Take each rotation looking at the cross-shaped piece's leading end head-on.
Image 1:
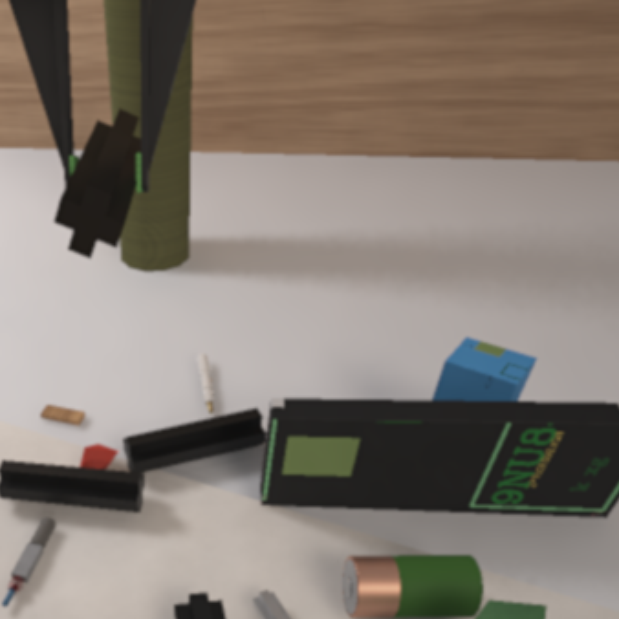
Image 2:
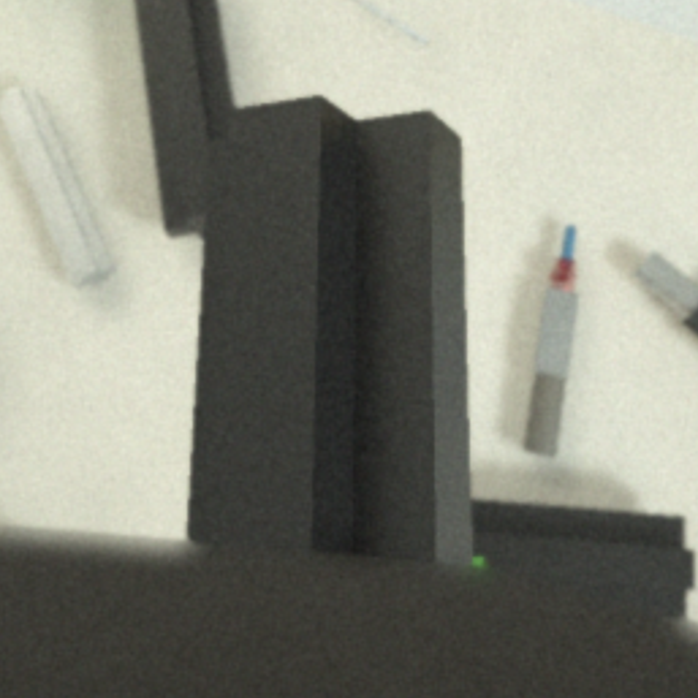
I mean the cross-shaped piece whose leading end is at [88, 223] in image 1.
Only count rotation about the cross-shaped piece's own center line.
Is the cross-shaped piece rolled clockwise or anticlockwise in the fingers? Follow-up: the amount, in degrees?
23 degrees clockwise
